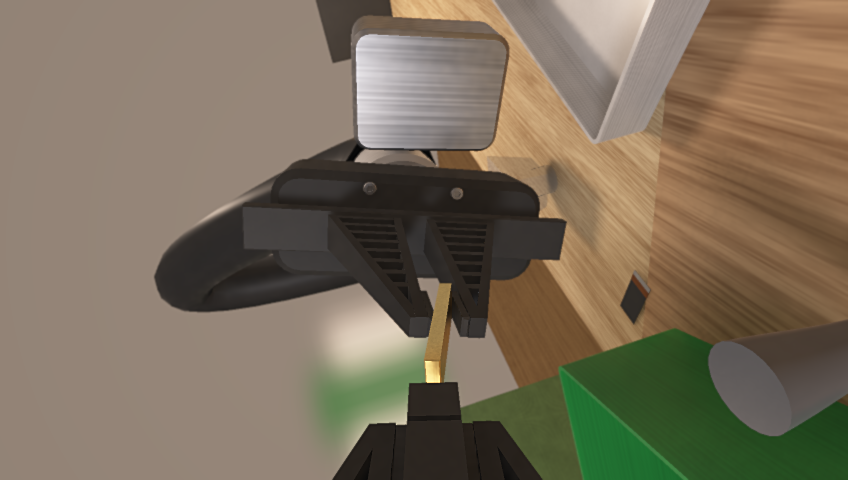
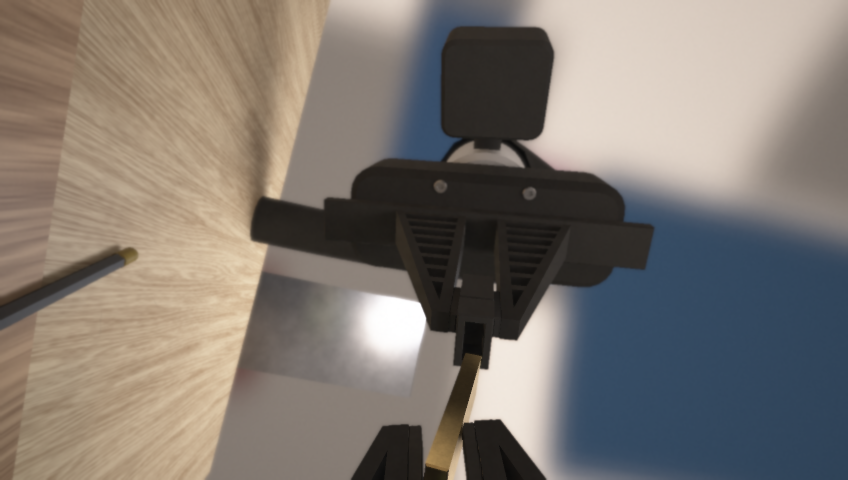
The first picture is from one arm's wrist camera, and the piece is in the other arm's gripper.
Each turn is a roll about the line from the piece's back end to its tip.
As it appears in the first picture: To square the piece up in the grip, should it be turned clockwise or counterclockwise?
clockwise
